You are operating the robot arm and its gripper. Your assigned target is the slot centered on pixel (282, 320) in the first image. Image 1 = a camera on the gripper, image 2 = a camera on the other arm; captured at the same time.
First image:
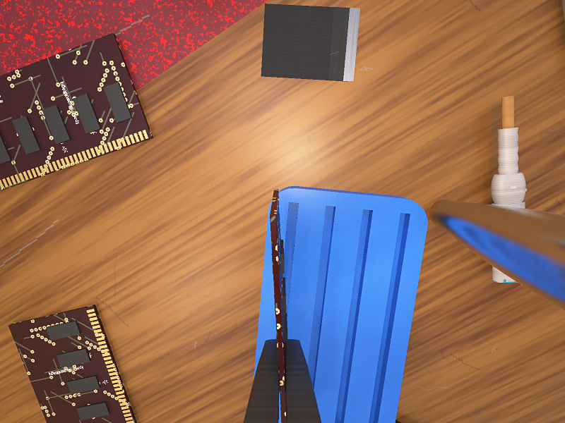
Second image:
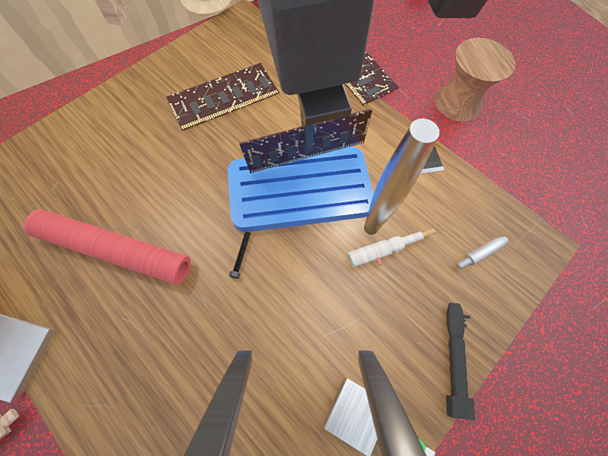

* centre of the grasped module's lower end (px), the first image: (282, 310)
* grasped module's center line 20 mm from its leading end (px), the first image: (282, 339)
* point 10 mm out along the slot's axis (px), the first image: (280, 333)
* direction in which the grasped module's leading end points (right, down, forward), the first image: [0.00, -0.22, 0.98]
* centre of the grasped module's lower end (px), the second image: (307, 157)
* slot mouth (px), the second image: (298, 162)
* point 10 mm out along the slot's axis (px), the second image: (299, 155)
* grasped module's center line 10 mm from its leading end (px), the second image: (307, 150)
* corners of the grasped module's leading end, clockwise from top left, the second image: (252, 171), (360, 142), (361, 144), (253, 172)
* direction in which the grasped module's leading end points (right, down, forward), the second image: [0.02, 0.33, 0.94]
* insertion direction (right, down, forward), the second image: [-0.02, 0.38, 0.92]
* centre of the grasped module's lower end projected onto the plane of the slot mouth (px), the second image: (307, 161)
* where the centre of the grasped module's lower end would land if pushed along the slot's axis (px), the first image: (283, 304)
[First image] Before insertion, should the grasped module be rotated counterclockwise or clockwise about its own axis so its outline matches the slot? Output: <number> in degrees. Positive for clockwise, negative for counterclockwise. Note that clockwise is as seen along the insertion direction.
7.9
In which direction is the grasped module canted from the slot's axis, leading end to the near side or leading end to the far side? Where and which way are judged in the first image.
near side
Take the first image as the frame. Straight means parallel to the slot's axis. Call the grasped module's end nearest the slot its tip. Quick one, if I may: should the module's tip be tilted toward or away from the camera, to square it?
Away
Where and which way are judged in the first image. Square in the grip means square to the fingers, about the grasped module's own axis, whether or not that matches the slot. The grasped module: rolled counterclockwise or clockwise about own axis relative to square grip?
counterclockwise
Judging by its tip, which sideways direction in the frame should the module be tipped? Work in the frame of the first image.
Right
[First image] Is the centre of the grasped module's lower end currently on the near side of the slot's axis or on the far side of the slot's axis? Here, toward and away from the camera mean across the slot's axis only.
near side
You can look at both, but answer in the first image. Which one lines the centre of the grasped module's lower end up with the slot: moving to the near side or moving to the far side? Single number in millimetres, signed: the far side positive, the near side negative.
7.2
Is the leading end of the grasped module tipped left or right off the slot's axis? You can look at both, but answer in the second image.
right
